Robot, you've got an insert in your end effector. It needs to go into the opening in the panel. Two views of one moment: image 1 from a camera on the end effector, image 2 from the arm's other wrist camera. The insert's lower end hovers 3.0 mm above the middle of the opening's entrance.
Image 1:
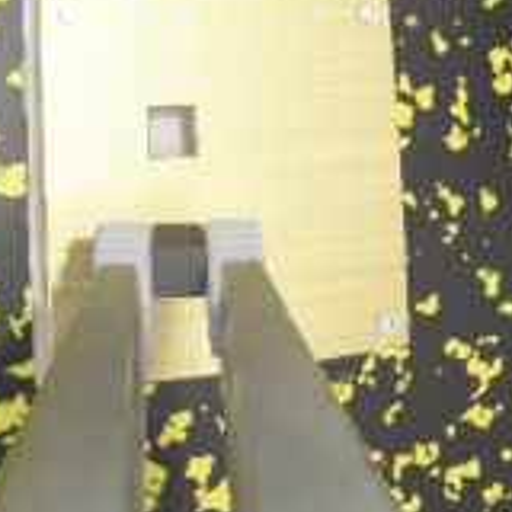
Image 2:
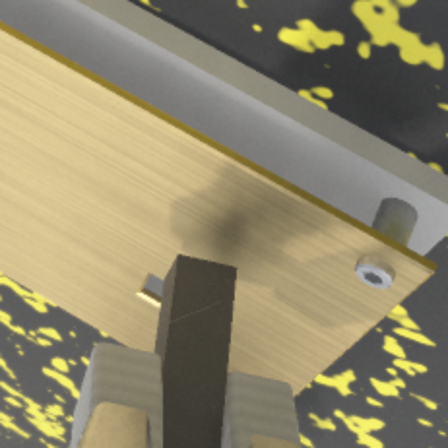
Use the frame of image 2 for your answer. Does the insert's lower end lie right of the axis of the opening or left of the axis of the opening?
Right

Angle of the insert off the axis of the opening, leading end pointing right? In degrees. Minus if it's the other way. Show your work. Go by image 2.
Leading end at (200, 272)
20 mm back along its center line: (183, 419)
If it were straight, that would be at (134, 404)
The difference has a component of 50.2 px right
At about 7.99 px/mm, that's 50.2 / 7.99 = 6.3 mm
Its rear end leans asin(6.3 / 20) = 18° that way, so its leading end points left
Final answer: -18

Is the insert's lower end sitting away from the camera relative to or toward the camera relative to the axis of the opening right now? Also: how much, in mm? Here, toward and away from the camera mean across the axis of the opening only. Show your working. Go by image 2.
Image 2: leading end at (200, 272), opening at (171, 300)
Image 1: leading end at (178, 244), opening at (173, 131)
Let g be the gap along the axis, d the offset away from image 2's camera, and s the offset to the right in image 2
s ≈ 1.9 mm
In image 2 it looks -5.1 mm out along the axis: 0.93 g + 0.38 d = -5.1
In image 1 it looks 20.8 mm across the axis (down is positive): -1.0 d - 0.03 s = 20.8
Solving: g = 3.0 mm, d = -20.9 mm
Final answer: Toward, 20.9 mm
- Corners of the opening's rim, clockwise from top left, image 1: (148, 107), (195, 106), (197, 155), (150, 157)
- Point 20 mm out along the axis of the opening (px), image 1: (210, 127)
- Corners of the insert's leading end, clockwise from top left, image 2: (178, 252), (237, 266), (221, 290), (164, 277)
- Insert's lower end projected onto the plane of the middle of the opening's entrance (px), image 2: (208, 254)
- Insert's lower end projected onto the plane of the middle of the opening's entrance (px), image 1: (173, 243)
